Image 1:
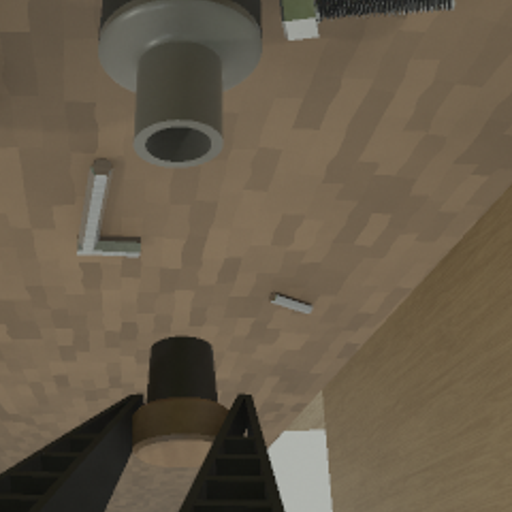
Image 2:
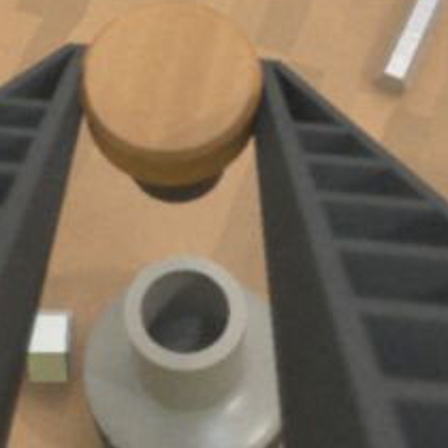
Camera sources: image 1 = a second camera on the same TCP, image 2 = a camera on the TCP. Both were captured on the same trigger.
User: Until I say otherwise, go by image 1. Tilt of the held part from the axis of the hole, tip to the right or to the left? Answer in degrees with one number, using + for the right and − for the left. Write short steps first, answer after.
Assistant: Tip at [181, 349]
20 mm back along its center line: [182, 431]
If it were straight, that would be at [184, 433]
The difference has a component of 1.9 px to the left
At about 4.4 px/mm, that's 1.9 / 4.4 = 0.4 mm
Its tail end leans asin(0.4 / 20) = 1° that way, so its tip points to the right
So: 1

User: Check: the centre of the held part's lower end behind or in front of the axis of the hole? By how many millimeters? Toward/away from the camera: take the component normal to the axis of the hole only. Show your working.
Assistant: Image 1: tip at [181, 349], hole at [178, 145]
Image 2: tip at [176, 157], hole at [184, 310]
Let g be the gap along the axis, d the offset away from image 1's camera, and s the offset to the right in image 1
s ≈ 0.3 mm
In image 1 it looks 47.2 mm out along the axis: 0.84 g + 0.54 d = 47.2
In image 2 it looks 22.0 mm out along the axis: 0.38 g + 0.88 d + 0.29 s = 22.0
Solving: g = 55.6 mm, d = 0.9 mm
So: 0.9 mm behind

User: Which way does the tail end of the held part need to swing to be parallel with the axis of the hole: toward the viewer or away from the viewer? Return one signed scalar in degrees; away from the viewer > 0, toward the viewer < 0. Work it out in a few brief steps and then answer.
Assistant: If it were straight, the held part would be seen about 72° from end-on
It's seen about 65° from end-on
Its tail end leans 72 - 65 = 7° toward the viewer, so its tip points away from the viewer
So: 7
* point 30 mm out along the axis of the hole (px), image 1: [178, 249]
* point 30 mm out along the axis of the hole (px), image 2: [180, 241]
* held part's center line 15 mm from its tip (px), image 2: [172, 111]
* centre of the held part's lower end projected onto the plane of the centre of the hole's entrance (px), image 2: [185, 304]
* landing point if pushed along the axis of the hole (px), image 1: [179, 147]
